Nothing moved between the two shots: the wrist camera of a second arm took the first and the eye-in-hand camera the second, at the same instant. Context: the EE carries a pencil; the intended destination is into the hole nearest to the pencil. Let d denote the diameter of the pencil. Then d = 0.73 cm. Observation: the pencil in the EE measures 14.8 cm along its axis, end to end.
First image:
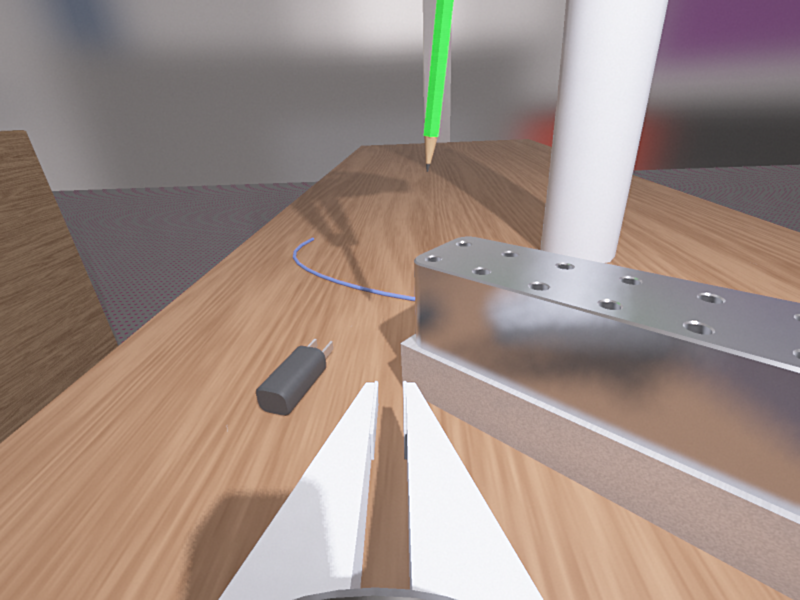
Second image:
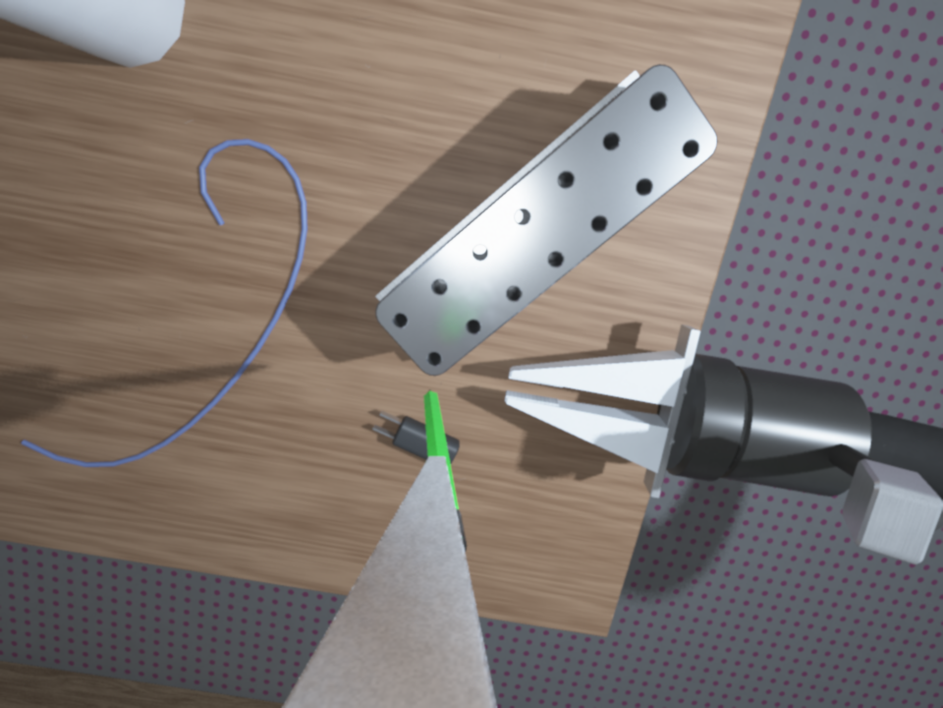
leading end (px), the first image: [427, 171]
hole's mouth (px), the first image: [433, 258]
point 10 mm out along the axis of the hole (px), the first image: [433, 240]
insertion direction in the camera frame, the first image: [0.04, 0.89, 0.45]
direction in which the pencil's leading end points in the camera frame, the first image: [-0.07, 0.84, 0.53]
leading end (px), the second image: [430, 390]
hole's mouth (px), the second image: [434, 359]
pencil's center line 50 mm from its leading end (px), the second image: [433, 419]
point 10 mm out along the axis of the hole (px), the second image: [433, 364]
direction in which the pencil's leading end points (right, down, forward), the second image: [-0.11, -0.17, 0.98]
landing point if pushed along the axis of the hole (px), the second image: [436, 364]
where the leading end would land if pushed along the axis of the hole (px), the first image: [427, 259]
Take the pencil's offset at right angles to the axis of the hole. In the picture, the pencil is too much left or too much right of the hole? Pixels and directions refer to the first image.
Too much left
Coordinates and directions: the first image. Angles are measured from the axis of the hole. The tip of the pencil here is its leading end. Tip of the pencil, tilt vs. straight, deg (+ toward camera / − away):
-5°
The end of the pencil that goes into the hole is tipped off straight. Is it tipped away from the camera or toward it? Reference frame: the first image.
away
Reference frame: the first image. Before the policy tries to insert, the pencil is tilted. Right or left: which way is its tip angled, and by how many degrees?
Left, 7 degrees
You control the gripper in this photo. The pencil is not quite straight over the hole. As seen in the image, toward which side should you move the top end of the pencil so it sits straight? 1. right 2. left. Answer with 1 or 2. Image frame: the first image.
2
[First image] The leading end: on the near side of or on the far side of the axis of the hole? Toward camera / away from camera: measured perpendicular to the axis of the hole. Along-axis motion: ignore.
near side
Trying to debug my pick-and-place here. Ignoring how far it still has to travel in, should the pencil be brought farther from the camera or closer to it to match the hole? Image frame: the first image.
Farther
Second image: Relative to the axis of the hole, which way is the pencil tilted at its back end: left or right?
right
